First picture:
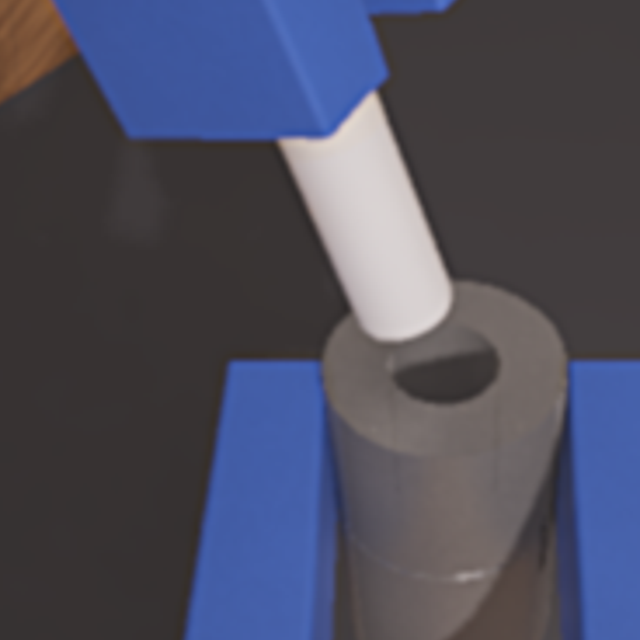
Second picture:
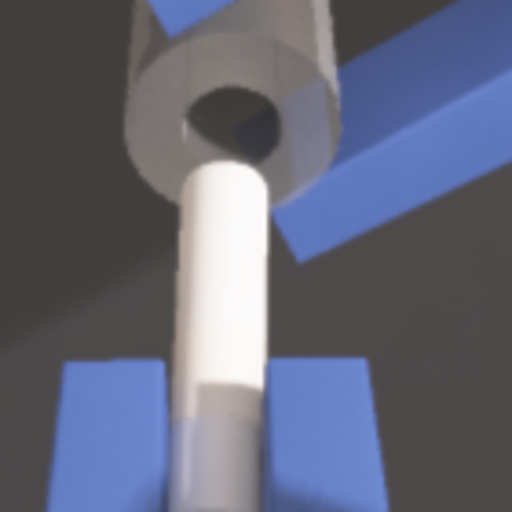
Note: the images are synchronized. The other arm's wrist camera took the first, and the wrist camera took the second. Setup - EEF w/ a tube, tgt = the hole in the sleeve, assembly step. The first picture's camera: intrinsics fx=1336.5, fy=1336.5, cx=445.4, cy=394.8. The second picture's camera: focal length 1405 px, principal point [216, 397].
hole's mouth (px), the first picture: [444, 363]
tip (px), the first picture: [408, 313]
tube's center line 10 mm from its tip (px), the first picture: [370, 222]
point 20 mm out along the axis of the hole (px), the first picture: [440, 195]
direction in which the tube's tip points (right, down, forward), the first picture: [0.32, 0.76, 0.56]
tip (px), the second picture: [224, 184]
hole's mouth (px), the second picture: [232, 129]
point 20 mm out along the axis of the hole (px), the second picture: [233, 247]
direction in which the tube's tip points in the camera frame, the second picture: [0.03, -0.91, 0.42]
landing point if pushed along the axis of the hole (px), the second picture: [224, 161]
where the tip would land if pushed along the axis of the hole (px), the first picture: [409, 344]

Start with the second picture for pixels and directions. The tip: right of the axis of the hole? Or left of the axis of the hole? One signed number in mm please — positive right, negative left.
-0.9

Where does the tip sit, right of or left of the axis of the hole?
left

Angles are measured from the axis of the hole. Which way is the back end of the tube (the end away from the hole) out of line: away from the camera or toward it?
Away from the camera

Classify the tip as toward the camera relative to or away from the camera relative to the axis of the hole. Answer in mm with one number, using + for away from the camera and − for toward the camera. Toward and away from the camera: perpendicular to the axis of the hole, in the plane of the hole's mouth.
4.1

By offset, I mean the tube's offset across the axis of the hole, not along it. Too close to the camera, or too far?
Too far.
